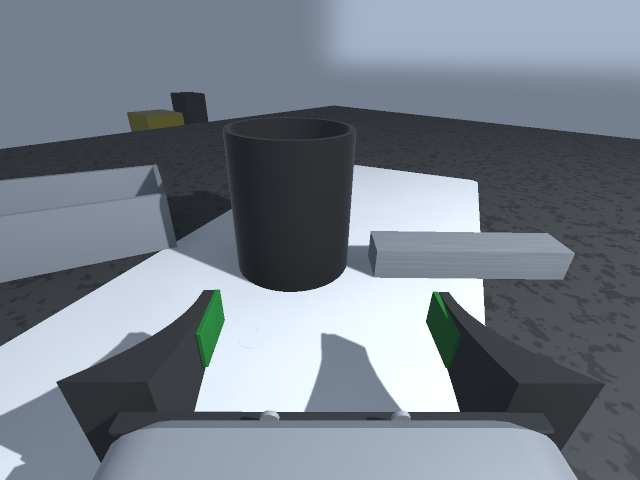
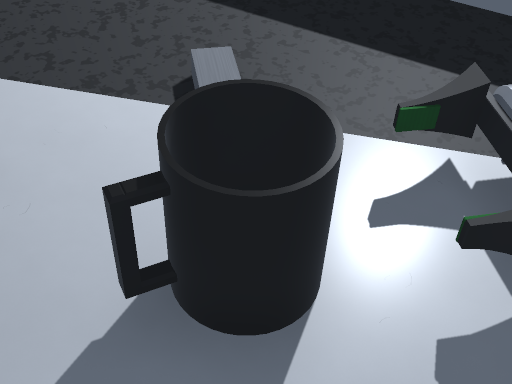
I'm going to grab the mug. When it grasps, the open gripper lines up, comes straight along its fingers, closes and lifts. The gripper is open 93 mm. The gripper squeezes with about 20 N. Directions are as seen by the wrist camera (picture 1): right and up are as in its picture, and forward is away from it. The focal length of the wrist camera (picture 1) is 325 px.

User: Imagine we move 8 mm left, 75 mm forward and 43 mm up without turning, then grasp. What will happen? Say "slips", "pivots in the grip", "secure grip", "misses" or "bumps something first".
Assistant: bumps something first

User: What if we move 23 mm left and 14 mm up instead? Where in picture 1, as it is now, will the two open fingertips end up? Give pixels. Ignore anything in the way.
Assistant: (172, 272) and (378, 274)

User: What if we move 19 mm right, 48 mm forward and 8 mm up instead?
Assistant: (279, 276) and (434, 277)

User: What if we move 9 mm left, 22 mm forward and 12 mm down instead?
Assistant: (217, 319) and (396, 320)

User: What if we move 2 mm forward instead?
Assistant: (223, 304) and (427, 305)
